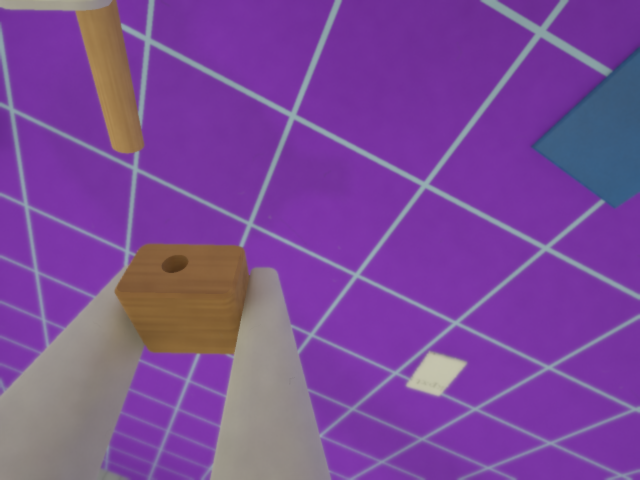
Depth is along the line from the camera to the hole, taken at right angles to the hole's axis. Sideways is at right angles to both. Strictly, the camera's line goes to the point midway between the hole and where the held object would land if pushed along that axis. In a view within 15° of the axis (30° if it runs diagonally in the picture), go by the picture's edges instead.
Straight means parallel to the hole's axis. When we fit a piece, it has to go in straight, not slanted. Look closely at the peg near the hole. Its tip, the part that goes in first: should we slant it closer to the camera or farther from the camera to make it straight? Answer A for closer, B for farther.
A

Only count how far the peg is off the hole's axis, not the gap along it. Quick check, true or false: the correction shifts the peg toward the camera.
True

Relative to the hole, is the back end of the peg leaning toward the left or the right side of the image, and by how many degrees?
Toward the right side, 6 degrees

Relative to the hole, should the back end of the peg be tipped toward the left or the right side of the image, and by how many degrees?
Toward the left side, 6 degrees

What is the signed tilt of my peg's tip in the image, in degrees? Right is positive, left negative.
-6°
